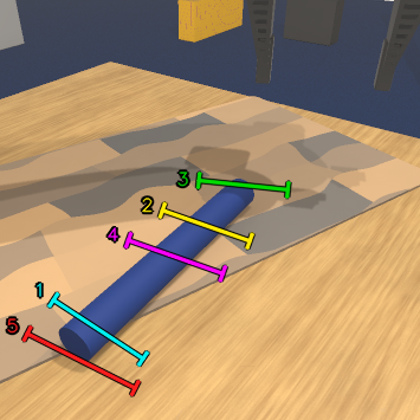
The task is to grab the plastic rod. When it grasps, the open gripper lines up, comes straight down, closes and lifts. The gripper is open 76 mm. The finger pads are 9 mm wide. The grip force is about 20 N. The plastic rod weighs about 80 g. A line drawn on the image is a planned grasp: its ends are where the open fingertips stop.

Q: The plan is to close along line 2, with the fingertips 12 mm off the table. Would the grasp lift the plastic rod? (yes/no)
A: yes
